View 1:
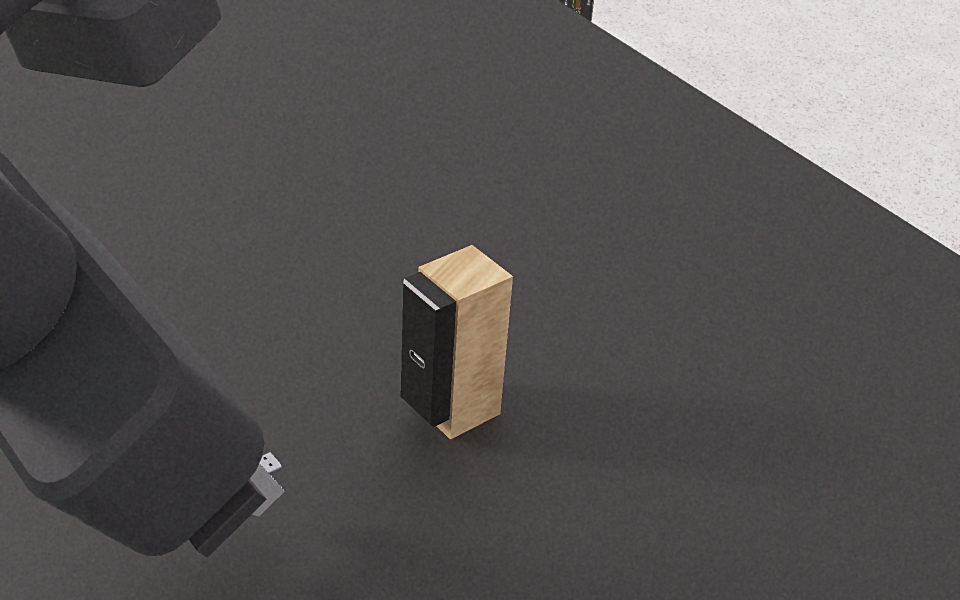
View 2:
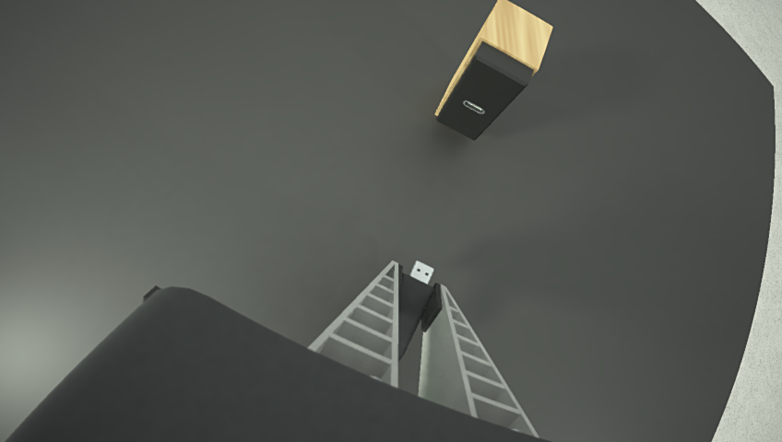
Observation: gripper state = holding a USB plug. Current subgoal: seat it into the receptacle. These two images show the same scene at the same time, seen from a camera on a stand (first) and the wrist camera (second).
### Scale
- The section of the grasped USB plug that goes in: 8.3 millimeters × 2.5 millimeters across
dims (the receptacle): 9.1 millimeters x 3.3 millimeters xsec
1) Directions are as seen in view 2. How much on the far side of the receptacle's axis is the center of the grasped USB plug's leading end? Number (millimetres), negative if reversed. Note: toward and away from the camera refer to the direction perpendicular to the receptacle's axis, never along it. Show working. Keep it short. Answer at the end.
View 2: leading end at (425, 264), receptacle at (473, 107)
View 1: leading end at (275, 460), receptacle at (417, 359)
Let g be the gap along the axis, d the offset away from view 2's camera, and s the offset to the right in view 2
s ≈ 8.4 mm
In view 2 it looks 63.2 mm out along the axis: 0.85 g + 0.53 d - 0.02 s = 63.2
In view 1 it looks 11.7 mm across the axis (down is positive): 0.79 d + 0.62 s = 11.7
Solving: g = 69.4 mm, d = 8.2 mm
So: 8.2
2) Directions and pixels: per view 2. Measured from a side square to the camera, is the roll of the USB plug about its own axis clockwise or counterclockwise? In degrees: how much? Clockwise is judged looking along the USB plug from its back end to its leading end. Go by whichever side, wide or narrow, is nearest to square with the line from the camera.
13° clockwise
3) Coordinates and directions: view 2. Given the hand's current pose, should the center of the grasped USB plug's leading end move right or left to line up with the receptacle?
Left
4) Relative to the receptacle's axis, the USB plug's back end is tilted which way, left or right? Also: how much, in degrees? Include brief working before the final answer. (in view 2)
Leading end at (425, 264)
20 mm back along its center line: (404, 310)
If it were straight, that would be at (404, 310)
The difference has a component of 0.0 px right
At about 2.55 px/mm, that's 0.0 / 2.55 = 0.0 mm
Its back end leans asin(0.0 / 20) = 0° that way
So: 0°
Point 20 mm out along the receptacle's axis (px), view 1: (374, 378)
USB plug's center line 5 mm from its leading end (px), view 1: (263, 465)
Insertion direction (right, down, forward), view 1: [0.78, -0.35, 0.52]
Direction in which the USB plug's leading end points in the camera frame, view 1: [0.78, -0.35, 0.52]
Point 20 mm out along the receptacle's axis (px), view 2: (457, 144)
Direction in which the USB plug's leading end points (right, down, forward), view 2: [0.43, -0.88, 0.21]
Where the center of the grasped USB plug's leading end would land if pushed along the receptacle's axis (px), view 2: (487, 124)
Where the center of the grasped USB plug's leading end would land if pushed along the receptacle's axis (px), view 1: (431, 385)
